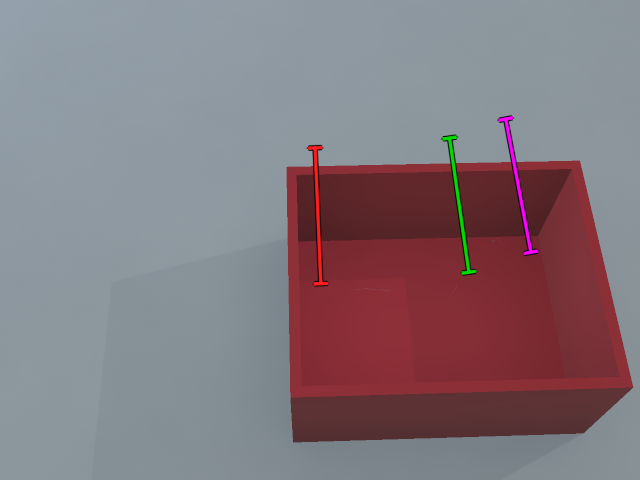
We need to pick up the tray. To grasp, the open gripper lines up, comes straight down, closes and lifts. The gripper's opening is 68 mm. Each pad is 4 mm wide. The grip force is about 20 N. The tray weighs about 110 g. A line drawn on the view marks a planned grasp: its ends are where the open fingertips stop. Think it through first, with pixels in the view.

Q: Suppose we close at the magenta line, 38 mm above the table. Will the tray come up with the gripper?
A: Open fingertips: (505, 119) and (530, 252)
Way in: clear.
The fingers overlap it by 20 mm from their tips.
Width at the pads: 4 mm
Once gripped, the pads press on it head-on.
Weight: about 110 g
Center of mass: (434, 308), 60 mm horizontally from the middle of where it's gripped
The pads can hold that.
Answer: Yes.
